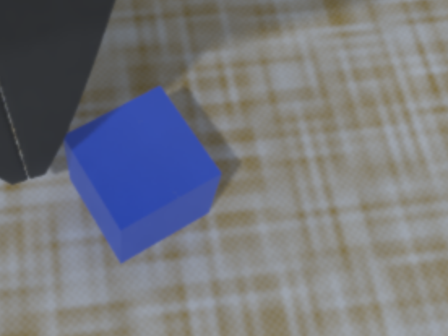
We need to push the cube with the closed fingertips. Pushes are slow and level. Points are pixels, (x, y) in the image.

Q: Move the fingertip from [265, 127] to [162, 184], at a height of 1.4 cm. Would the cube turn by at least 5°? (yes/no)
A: yes
